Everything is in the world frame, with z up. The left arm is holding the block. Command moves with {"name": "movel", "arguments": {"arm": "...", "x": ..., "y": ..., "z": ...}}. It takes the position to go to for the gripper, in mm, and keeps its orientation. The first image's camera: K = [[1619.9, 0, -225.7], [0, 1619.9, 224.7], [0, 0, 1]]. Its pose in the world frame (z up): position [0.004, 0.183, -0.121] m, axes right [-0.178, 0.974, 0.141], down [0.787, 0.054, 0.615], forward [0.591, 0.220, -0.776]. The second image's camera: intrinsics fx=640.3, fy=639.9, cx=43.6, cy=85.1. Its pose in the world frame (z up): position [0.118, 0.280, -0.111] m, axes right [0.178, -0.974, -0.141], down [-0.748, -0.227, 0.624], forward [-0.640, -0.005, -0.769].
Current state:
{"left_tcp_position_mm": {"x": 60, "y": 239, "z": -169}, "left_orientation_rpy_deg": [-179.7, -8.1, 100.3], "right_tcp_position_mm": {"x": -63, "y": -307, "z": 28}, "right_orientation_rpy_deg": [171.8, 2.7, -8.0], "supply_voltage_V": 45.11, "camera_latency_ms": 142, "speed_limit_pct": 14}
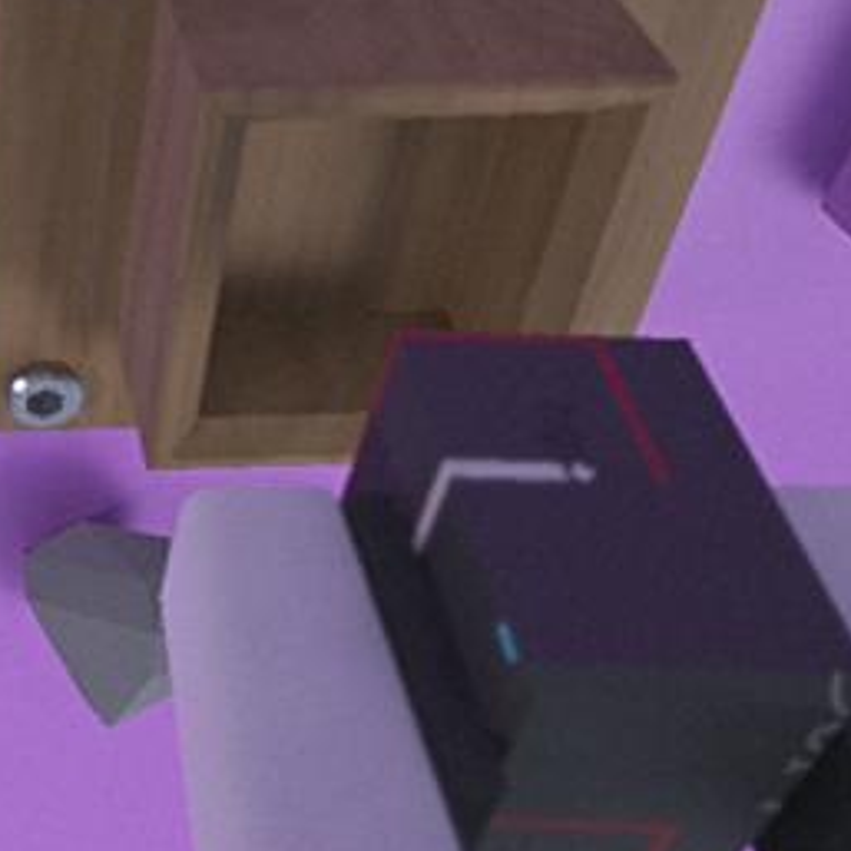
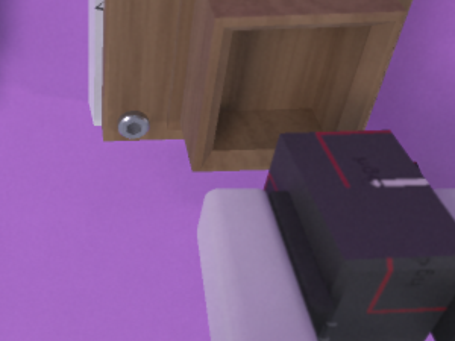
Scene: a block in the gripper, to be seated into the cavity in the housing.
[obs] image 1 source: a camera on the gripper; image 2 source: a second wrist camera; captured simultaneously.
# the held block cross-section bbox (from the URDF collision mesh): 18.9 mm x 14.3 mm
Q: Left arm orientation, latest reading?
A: [-179.7, -8.1, 100.3]

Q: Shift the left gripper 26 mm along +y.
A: {"name": "movel", "arguments": {"arm": "left", "x": 60, "y": 265, "z": -169}}
